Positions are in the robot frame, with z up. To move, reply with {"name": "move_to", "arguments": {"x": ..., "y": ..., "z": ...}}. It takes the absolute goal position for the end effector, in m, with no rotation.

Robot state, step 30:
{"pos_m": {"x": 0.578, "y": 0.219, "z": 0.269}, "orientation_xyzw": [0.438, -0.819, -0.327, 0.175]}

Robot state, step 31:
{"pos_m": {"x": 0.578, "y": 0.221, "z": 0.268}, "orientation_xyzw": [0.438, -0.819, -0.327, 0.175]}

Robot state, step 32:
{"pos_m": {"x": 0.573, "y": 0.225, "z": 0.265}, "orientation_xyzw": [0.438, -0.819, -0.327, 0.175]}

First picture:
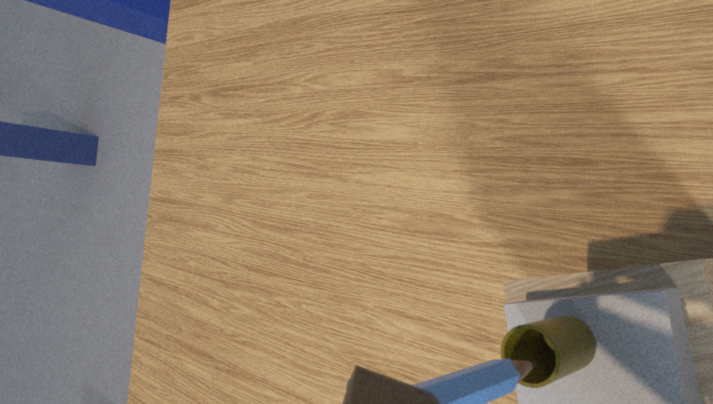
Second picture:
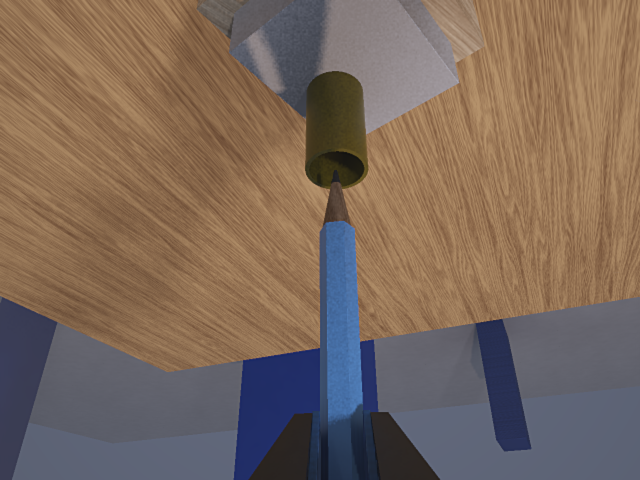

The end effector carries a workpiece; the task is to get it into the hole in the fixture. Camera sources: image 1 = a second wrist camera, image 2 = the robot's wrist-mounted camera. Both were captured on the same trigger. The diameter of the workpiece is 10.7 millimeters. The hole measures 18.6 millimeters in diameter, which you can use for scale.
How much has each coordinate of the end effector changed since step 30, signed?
{"x": -0.005, "y": 0.006, "z": -0.004}
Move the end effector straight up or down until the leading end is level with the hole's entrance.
{"name": "move_to", "arguments": {"x": 0.573, "y": 0.225, "z": 0.261}}
